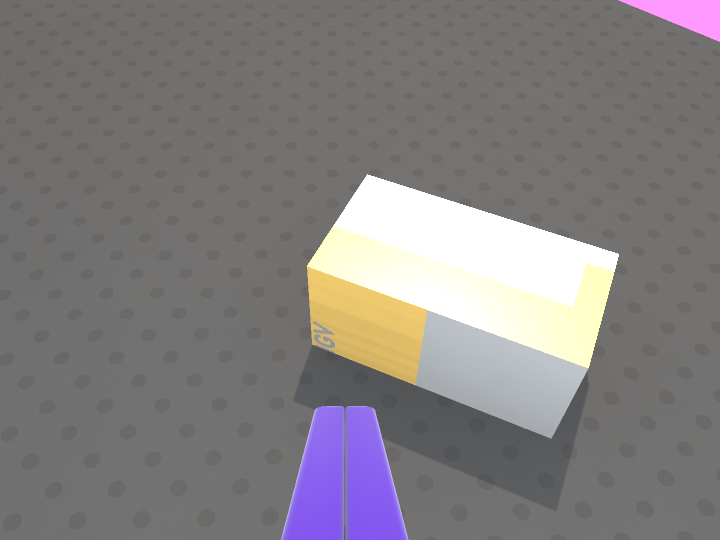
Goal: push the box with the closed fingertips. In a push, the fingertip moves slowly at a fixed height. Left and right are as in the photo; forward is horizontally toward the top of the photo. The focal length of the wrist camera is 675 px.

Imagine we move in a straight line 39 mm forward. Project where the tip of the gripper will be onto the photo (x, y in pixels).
(345, 262)

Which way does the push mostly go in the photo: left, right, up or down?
up

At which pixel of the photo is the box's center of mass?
(456, 302)

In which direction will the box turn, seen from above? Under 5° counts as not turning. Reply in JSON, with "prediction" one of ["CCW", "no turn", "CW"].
{"prediction": "CW"}

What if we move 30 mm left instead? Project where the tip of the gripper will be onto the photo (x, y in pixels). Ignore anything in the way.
(190, 414)

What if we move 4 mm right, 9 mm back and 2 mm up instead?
(368, 458)
